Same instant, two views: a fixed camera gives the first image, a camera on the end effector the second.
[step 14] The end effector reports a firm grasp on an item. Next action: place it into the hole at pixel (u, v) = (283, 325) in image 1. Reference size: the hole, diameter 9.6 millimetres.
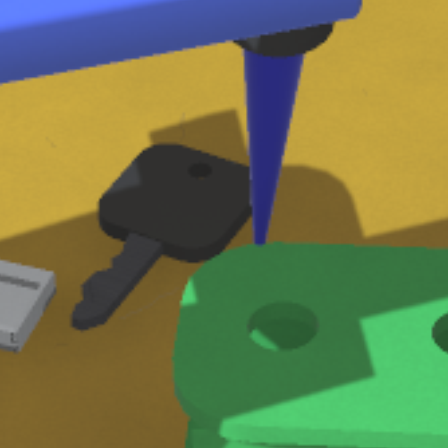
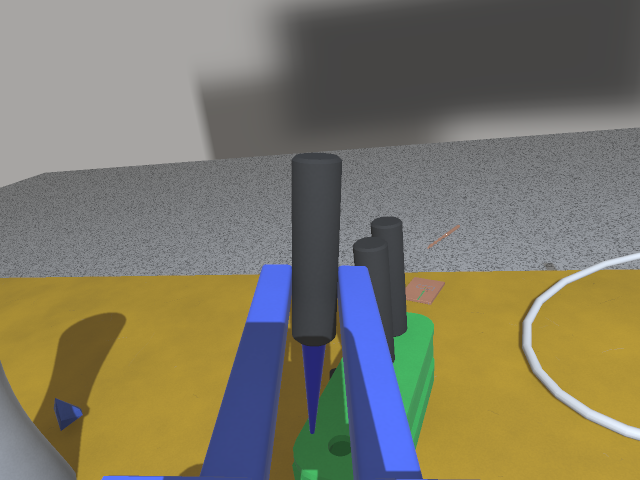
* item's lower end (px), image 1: [259, 240]
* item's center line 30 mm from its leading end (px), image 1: [272, 77]
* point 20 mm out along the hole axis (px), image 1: [279, 211]
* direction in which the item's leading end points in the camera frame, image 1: [-0.05, 0.61, 0.79]
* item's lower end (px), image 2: [312, 432]
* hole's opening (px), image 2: [341, 445]
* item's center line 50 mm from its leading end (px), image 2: [314, 306]
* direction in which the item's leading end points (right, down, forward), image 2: [-0.02, 0.94, 0.34]
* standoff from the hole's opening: 7.3 mm
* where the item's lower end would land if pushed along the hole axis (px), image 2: [314, 447]
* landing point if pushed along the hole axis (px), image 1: [261, 280]
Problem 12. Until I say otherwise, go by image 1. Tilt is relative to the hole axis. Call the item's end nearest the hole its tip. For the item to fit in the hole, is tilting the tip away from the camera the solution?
No
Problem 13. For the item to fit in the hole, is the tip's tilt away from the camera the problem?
Yes
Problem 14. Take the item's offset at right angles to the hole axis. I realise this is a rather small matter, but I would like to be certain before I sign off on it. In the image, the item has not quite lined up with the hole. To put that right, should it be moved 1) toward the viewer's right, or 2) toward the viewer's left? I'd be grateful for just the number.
1
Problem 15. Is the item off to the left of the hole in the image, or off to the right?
It's off to the left.
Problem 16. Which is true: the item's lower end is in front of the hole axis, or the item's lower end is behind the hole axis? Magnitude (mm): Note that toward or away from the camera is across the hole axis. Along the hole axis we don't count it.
behind, 9.1 mm
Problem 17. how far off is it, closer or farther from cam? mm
farther, 9.1 mm
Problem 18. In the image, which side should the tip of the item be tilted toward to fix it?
Right
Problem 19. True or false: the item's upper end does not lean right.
false
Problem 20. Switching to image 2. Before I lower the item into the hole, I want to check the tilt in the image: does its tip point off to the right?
No
